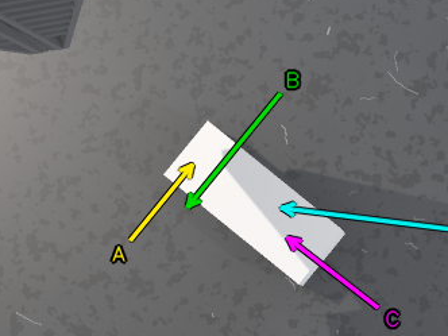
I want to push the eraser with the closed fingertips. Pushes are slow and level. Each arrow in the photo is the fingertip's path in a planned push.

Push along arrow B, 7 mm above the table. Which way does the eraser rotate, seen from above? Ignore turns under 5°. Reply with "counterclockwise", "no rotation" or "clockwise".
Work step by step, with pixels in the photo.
The push goes from [279, 94] to [188, 206].
In the photo, it goes mostly down.
The center of mass is at [256, 204].
The push's line passes left of the center of mass.
Pushing down, left of the center of mass, turns it counterclockwise.
Answer: counterclockwise
